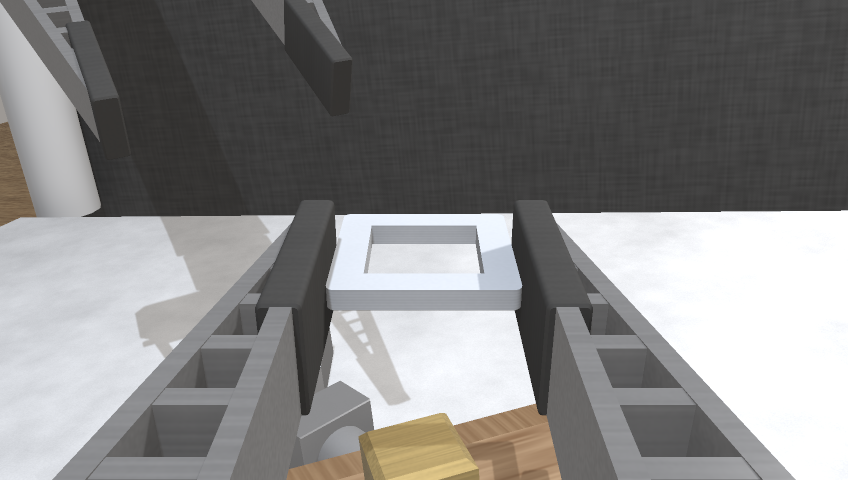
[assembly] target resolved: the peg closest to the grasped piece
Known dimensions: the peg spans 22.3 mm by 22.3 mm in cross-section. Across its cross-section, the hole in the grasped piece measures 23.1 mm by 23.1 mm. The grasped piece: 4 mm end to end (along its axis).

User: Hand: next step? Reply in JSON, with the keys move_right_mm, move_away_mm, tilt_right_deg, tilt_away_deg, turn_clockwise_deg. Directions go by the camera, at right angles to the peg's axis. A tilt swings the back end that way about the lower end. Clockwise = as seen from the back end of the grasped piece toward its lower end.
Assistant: {"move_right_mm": -6.1, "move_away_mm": -1.8, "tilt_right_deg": -5, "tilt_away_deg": 4, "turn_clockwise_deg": -17}
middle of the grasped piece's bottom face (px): (424, 267)
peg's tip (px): (414, 444)
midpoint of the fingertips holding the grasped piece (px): (424, 245)
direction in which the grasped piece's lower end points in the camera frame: [0.00, 0.91, 0.42]
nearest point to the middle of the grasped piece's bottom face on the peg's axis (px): (394, 273)
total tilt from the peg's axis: 6°
